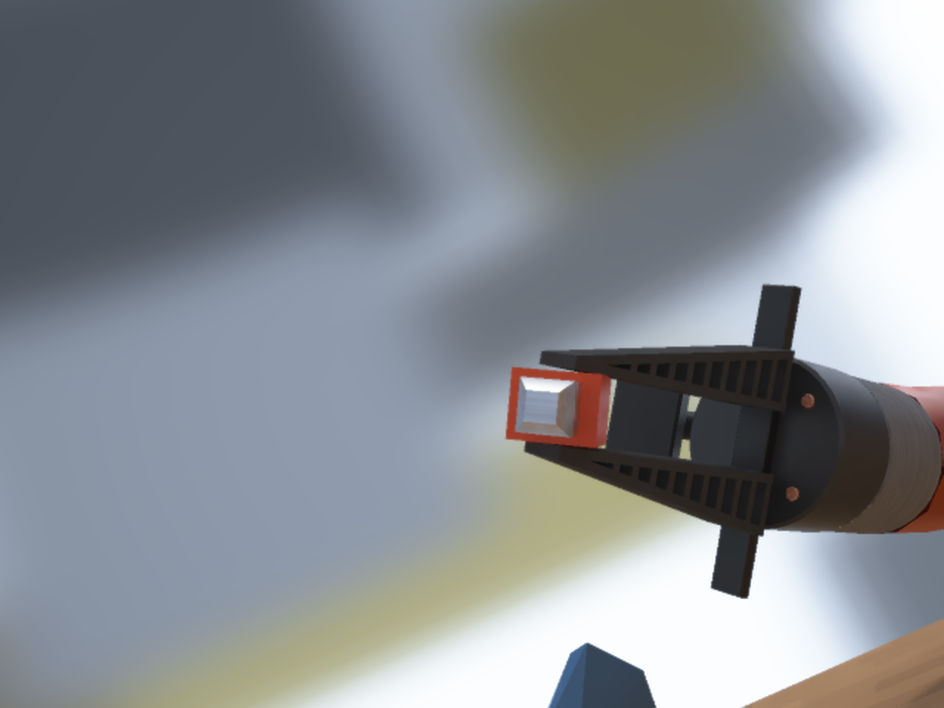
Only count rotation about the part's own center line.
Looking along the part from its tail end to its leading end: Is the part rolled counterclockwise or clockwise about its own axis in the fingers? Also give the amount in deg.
Clockwise, 5°
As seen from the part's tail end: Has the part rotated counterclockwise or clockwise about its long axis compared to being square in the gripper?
Clockwise
